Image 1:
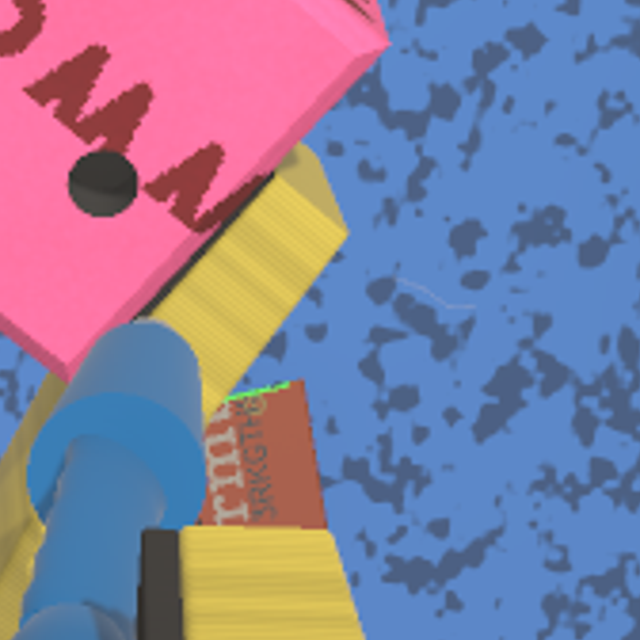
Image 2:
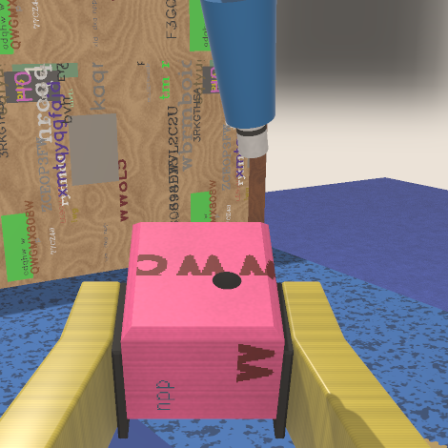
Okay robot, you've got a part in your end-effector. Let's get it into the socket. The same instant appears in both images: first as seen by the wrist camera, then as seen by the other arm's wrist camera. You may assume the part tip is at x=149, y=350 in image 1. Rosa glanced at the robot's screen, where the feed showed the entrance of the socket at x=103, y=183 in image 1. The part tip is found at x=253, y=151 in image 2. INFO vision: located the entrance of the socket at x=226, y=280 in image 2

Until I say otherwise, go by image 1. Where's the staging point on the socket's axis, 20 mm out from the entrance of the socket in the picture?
x=106, y=282
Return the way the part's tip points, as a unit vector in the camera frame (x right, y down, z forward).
[0.10, -0.43, 0.90]
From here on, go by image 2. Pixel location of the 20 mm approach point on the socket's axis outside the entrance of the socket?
x=230, y=189
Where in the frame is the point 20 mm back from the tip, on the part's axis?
x=241, y=31
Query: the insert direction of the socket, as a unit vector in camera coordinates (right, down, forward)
[0.00, 0.74, 0.67]
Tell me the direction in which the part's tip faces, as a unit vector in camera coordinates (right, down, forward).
[0.14, 0.74, 0.65]
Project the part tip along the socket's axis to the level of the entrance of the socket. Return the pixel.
x=245, y=279
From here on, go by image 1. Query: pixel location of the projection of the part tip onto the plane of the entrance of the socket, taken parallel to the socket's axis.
x=140, y=210
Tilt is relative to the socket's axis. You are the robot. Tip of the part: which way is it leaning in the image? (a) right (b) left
a
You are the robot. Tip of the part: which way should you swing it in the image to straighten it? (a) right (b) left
b
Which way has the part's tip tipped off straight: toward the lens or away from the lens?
Away from the lens, by 6.1°.
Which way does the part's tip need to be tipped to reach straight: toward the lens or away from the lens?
Toward the lens, by 6.1°.
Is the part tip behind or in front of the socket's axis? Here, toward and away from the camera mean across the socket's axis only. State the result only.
Behind
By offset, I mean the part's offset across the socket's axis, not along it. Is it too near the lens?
No
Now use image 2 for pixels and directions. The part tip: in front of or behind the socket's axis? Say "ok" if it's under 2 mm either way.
ok
